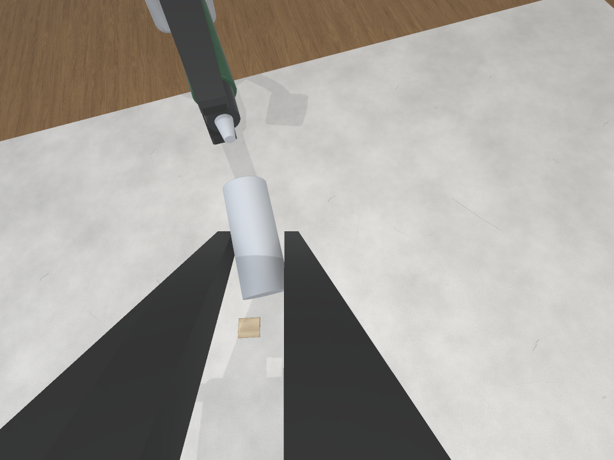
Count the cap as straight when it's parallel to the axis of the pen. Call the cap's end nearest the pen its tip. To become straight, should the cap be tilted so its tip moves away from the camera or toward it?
It should be tilted so its tip moves away from the camera.
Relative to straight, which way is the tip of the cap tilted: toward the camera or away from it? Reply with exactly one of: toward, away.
toward
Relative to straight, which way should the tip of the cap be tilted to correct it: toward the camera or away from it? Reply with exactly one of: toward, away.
away
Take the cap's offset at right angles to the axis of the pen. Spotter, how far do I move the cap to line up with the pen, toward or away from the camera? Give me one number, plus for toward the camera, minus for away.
+6 mm
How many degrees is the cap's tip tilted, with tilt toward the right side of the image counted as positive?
6°
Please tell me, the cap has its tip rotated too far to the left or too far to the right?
Too far to the right.
